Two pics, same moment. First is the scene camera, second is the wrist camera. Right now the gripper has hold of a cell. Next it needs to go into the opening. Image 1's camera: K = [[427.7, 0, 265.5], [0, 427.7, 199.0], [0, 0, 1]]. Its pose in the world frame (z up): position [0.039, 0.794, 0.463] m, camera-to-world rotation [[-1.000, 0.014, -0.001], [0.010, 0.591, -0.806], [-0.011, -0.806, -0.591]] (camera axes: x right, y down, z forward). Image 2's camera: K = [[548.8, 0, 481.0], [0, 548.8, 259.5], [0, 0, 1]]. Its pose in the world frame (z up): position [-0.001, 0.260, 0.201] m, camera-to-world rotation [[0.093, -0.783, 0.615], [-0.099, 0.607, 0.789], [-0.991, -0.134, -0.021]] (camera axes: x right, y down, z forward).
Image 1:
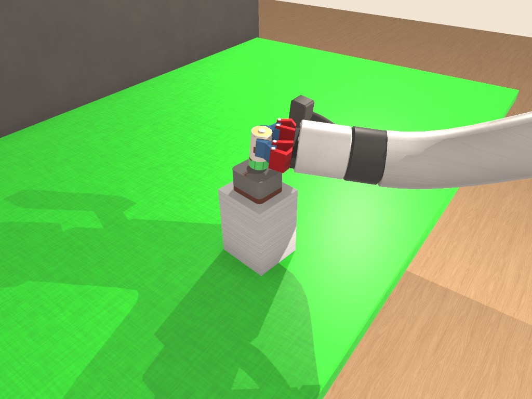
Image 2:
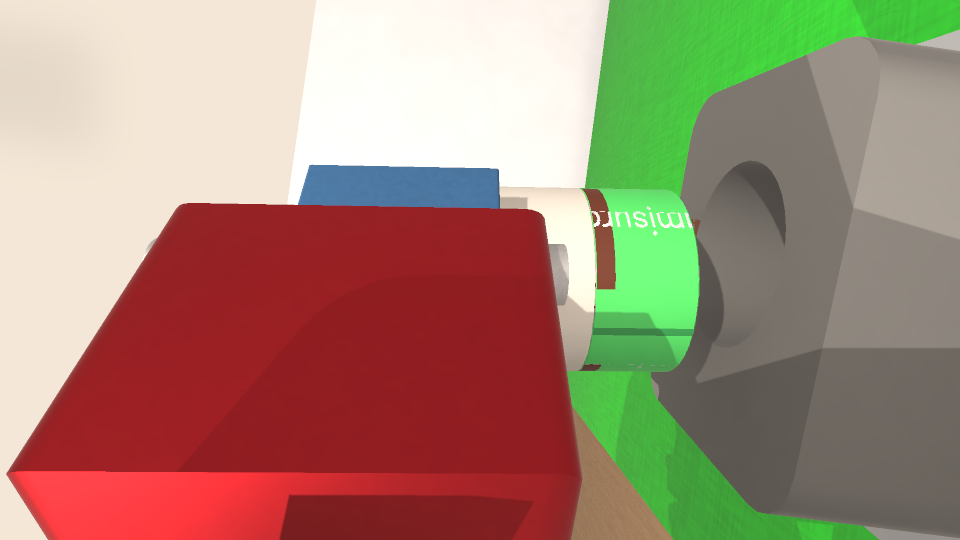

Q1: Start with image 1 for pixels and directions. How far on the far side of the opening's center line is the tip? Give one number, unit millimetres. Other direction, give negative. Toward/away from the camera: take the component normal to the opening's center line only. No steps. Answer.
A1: -4
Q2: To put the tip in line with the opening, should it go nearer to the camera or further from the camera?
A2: further
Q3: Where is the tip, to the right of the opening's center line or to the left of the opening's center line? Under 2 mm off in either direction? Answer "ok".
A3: right
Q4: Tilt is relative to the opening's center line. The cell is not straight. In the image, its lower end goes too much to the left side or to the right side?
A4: left
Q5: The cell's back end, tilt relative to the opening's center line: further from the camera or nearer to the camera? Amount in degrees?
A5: 4° nearer
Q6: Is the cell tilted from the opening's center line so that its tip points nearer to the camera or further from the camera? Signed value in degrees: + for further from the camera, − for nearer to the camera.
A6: 4
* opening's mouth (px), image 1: [256, 168]
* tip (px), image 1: [258, 164]
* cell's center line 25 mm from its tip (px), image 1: [260, 148]
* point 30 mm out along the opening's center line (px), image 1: [255, 148]
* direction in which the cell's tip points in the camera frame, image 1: [-0.09, 0.76, 0.64]
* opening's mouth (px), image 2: [730, 254]
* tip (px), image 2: [663, 280]
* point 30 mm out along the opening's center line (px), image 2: [522, 225]
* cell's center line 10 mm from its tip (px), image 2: [594, 279]
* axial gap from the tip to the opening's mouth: 9 mm
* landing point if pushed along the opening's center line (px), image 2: [721, 288]
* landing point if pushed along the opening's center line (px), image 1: [258, 170]
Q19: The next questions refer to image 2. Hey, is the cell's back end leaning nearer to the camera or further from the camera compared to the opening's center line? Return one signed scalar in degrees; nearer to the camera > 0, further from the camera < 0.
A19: 1
